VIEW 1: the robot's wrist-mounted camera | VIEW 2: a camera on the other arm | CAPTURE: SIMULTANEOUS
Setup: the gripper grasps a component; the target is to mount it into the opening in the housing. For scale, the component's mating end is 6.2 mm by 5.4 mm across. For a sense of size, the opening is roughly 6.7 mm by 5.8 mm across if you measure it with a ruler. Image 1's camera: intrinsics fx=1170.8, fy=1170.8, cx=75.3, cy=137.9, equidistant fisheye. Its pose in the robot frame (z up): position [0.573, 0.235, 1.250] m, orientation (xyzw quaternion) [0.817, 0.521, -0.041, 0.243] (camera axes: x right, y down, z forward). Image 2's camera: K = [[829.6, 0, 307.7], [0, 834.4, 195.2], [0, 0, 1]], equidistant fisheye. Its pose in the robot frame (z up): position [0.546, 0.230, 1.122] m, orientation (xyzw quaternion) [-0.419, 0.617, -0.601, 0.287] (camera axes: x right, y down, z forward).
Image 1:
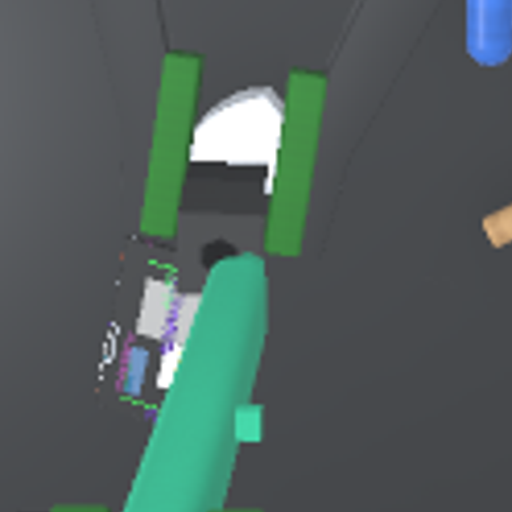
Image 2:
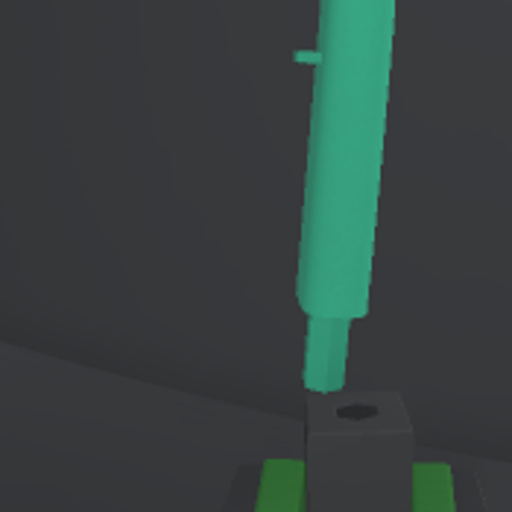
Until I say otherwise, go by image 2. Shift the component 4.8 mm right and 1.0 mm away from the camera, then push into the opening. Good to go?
Not yet. Swing the component's rear end 5.5° left, pivoting on its leading end. Turn it 4.8° clockwise, as seen from its rear end. Then make that move, and push it straight in.
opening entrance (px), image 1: (219, 257)
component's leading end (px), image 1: (248, 267)
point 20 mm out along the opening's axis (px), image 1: (212, 316)
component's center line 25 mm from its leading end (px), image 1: (226, 343)
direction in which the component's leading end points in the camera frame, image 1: [0.26, -0.34, 0.90]
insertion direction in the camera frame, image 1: [0.16, -0.36, 0.92]
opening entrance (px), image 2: (356, 410)
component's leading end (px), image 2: (322, 385)
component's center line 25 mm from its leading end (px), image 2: (338, 211)
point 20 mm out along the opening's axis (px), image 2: (356, 276)
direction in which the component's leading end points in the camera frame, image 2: [-0.08, 0.99, 0.14]
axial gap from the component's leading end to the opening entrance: 4.3 mm
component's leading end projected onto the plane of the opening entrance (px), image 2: (322, 413)
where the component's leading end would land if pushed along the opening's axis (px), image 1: (249, 255)
